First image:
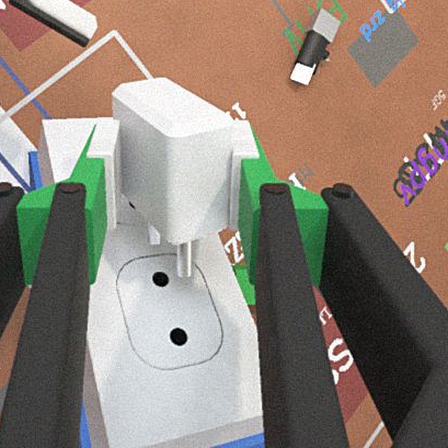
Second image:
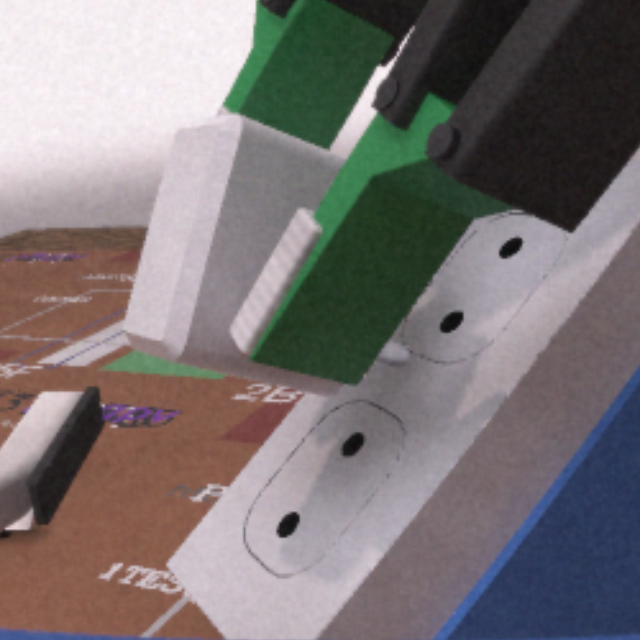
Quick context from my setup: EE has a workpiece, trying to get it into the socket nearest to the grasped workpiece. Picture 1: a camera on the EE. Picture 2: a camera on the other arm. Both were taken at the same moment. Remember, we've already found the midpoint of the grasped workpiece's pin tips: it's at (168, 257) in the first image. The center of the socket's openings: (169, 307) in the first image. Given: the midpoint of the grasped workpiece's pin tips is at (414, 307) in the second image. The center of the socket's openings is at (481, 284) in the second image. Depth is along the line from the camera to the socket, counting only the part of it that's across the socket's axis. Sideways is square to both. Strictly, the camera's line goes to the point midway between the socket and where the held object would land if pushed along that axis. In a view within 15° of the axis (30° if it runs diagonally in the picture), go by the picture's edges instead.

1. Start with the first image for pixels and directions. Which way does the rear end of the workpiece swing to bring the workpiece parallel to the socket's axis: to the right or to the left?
right
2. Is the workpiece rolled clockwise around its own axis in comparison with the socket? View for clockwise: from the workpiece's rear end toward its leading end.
no
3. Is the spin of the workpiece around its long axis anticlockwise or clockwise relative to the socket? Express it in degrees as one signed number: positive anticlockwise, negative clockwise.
8
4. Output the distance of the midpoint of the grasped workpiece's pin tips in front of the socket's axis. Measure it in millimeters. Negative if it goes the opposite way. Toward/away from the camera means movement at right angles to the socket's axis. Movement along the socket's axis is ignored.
-11
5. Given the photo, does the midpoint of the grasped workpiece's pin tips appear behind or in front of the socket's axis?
behind
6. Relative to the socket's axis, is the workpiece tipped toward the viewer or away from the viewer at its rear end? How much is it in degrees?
away, 16°
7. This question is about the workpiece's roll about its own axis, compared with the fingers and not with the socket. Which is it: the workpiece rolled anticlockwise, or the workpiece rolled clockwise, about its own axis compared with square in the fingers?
anticlockwise
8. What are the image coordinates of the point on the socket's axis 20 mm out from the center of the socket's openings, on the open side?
(186, 272)
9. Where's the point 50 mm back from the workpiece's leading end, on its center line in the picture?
(168, 107)
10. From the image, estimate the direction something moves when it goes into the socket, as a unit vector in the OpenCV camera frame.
[-0.25, 0.70, 0.67]
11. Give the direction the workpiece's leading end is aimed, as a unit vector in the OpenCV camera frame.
[-0.01, 0.93, 0.38]
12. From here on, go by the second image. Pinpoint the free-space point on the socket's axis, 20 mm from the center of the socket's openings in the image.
(421, 214)
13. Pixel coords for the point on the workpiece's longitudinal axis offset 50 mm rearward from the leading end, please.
(184, 234)
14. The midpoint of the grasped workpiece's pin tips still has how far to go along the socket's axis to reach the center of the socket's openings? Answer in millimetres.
7 mm
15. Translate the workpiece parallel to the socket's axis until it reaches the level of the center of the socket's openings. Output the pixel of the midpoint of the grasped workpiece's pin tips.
(437, 331)
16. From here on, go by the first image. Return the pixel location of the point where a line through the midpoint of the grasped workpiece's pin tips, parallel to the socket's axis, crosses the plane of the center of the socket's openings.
(163, 270)
